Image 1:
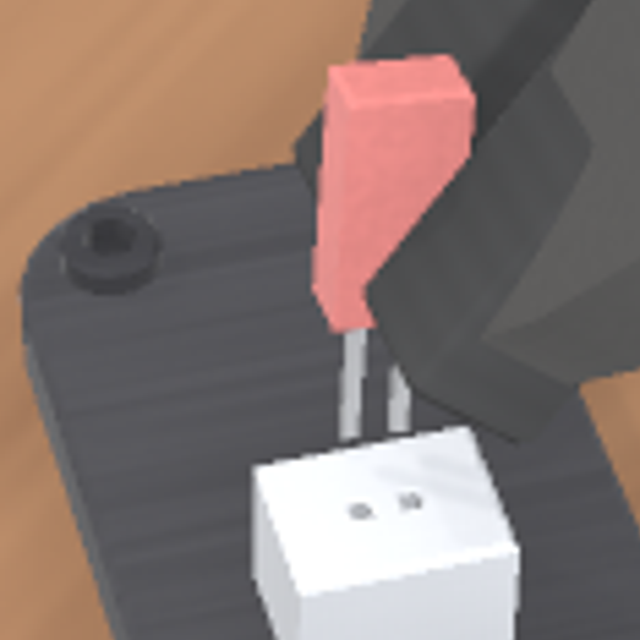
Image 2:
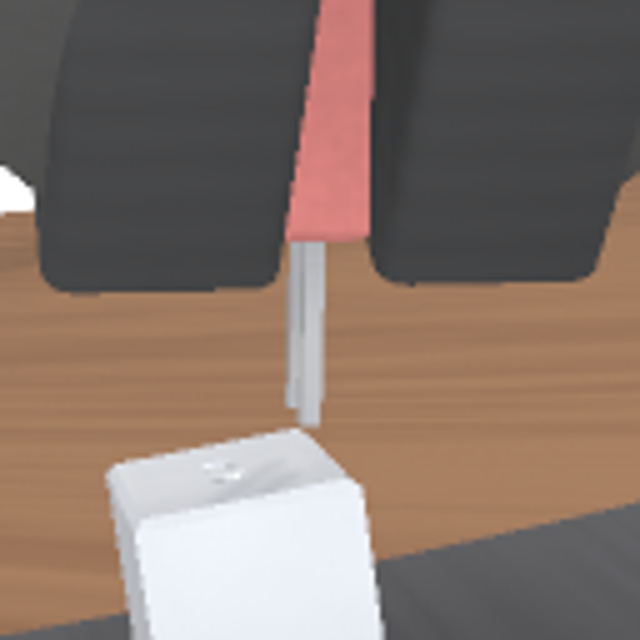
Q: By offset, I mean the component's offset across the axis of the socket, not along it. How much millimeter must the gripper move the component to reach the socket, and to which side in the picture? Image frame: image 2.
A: 3.4 mm to the left
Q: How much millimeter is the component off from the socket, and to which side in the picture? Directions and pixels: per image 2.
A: 3.4 mm to the right
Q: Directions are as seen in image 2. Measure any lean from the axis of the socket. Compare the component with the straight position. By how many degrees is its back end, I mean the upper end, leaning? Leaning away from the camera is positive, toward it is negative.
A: -4°
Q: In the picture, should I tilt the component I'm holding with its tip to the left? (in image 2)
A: No
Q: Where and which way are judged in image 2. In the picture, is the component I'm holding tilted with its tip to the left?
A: Yes
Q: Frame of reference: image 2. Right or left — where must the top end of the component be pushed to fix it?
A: It must be pushed to the left.
